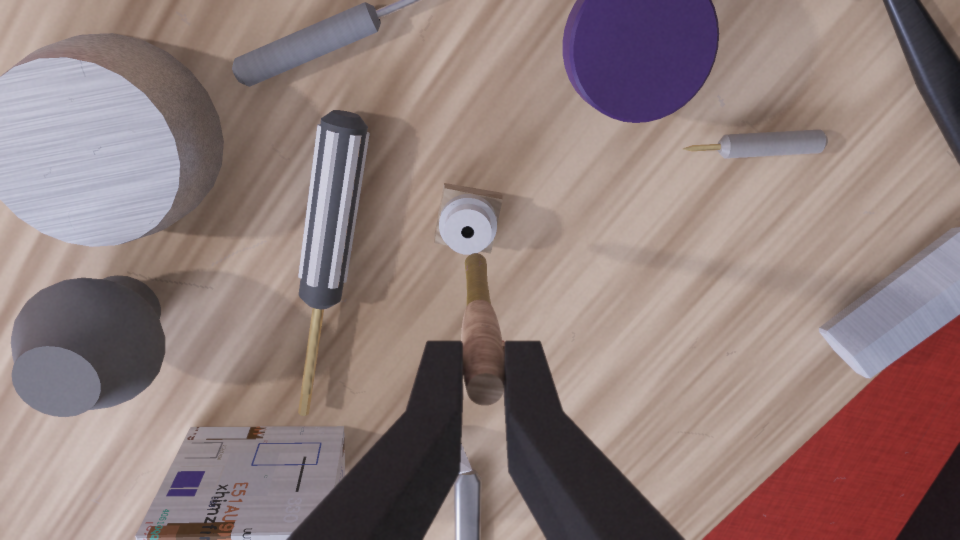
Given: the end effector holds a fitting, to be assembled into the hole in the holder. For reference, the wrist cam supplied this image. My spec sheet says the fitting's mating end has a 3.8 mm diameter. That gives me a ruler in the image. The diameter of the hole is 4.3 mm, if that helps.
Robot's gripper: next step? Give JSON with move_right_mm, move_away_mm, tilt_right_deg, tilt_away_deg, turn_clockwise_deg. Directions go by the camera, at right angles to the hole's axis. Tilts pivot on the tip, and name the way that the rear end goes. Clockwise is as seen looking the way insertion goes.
{"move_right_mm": -2.7, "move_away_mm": -3.9, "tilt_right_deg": -2, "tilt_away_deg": 2, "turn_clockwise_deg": 0}
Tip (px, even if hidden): [475, 257]
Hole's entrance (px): [467, 232]
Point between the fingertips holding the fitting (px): [483, 370]
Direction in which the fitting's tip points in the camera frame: [-0.03, -0.35, 0.94]
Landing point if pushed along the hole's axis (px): [475, 243]
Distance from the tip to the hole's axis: 5 mm
